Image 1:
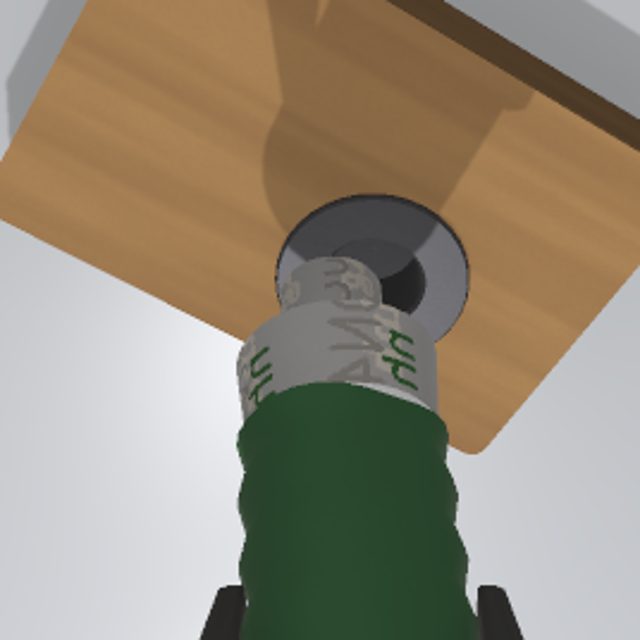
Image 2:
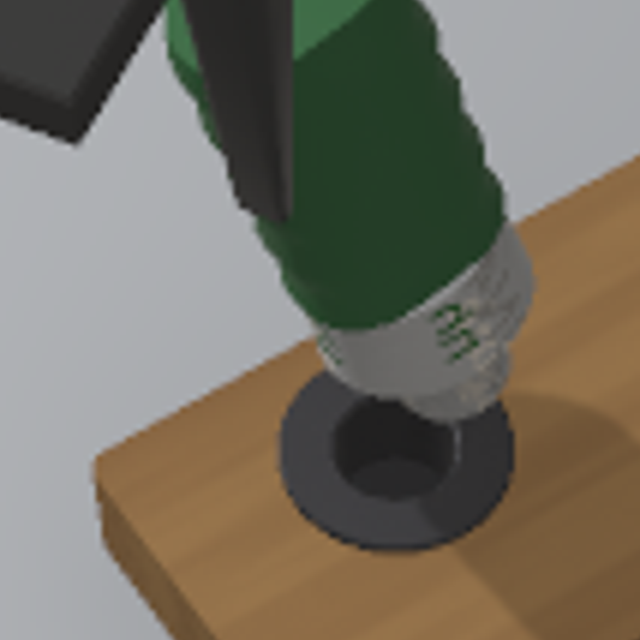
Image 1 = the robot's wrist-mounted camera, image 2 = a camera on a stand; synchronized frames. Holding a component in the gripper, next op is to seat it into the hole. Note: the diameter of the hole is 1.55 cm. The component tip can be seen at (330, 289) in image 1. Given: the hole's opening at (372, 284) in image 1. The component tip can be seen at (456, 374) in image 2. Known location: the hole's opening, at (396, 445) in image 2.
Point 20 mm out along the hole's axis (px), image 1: (373, 356)
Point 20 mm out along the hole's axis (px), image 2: (396, 351)
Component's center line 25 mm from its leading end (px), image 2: (397, 246)
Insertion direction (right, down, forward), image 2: [-0.01, 0.38, 0.93]
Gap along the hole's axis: 10.4 mm
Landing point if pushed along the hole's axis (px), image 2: (454, 422)
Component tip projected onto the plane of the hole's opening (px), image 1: (331, 254)

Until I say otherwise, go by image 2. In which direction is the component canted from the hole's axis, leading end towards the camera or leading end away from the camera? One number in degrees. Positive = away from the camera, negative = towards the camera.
-2

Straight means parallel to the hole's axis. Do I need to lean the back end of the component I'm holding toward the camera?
Yes.

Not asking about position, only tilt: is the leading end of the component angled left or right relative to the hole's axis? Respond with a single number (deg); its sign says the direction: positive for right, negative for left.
17

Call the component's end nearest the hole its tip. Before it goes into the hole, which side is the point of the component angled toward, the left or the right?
It's angled toward the right.

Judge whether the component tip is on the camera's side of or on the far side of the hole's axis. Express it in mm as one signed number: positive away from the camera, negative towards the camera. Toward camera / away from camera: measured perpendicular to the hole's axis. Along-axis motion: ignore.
3.7

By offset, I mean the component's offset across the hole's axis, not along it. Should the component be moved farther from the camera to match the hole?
No

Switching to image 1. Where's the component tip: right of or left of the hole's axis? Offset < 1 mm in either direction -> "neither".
Left

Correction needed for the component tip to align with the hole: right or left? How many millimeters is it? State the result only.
6.4 mm right
